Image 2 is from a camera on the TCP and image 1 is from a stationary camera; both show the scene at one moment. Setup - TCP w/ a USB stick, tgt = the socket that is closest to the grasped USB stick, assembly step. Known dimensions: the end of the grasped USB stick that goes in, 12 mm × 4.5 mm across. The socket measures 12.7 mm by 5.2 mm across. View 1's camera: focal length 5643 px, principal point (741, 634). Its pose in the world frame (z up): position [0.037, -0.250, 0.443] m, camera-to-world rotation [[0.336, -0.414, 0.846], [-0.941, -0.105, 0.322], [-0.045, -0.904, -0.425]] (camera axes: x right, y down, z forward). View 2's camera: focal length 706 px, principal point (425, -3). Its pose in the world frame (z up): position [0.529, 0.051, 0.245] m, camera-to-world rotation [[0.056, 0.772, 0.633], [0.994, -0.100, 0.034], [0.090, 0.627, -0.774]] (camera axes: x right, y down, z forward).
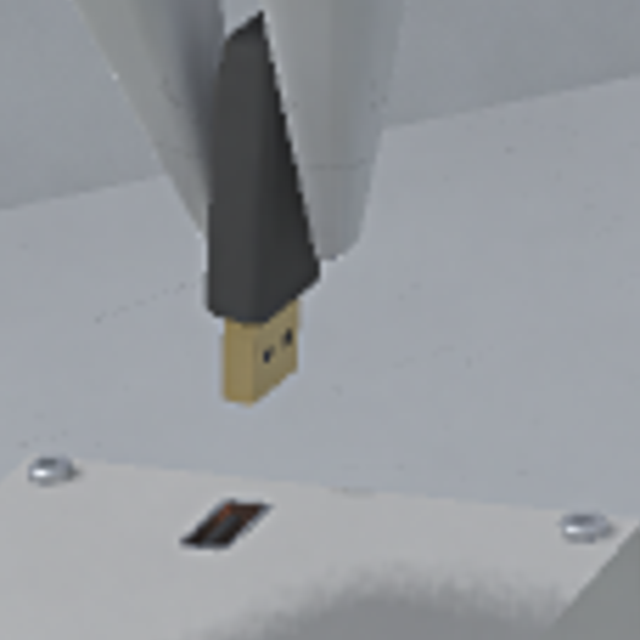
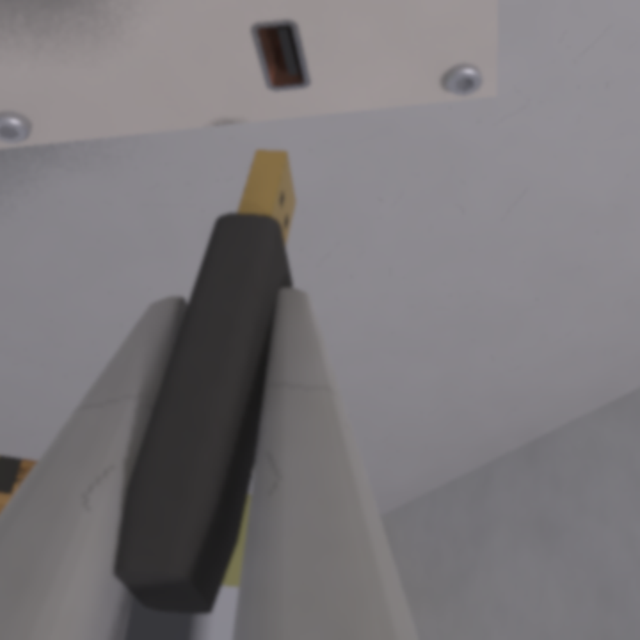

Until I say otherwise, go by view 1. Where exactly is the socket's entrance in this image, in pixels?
(225, 525)

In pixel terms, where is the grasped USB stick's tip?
(258, 384)

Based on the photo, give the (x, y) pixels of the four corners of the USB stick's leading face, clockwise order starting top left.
(219, 399), (265, 361), (298, 370), (252, 408)

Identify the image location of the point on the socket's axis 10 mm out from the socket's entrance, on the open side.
(218, 449)

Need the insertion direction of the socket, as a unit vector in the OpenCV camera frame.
[0.04, 0.90, 0.43]

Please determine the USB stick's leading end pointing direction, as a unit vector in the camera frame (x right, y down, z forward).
[-0.08, 0.87, 0.48]

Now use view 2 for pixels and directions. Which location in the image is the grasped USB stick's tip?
(277, 176)

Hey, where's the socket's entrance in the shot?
(281, 56)

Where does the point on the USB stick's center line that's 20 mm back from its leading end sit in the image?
(241, 310)

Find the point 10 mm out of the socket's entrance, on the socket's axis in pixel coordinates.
(276, 106)

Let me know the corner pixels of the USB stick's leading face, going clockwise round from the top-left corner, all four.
(255, 148), (287, 149), (296, 202), (267, 200)

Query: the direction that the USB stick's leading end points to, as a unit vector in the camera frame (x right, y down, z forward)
[0.05, -0.62, 0.78]

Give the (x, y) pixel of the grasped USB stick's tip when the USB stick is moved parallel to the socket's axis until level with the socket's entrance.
(283, 101)

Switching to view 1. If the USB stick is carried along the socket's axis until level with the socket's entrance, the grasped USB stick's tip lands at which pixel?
(268, 494)

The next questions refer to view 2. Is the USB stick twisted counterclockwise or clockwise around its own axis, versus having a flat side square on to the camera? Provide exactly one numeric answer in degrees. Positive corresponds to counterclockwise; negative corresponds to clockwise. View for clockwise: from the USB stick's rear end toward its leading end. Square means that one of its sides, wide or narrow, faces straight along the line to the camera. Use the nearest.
16

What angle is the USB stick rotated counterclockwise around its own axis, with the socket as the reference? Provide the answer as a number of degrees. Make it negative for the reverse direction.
-4

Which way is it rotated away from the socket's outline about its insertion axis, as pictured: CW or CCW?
CW

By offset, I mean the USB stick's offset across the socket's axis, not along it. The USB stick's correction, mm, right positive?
-0.9 mm

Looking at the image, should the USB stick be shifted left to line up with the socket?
Yes

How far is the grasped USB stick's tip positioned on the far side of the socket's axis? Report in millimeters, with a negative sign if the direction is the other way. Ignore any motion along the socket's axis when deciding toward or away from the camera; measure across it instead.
9.7

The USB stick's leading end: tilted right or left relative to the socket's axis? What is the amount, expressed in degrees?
8° right

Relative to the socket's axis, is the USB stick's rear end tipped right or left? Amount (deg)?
8° left

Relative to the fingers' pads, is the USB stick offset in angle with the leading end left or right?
Right

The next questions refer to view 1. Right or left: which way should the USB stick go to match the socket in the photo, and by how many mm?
Left, 5.6 mm

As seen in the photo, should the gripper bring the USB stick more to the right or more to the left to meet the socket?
It should bring it more to the left.
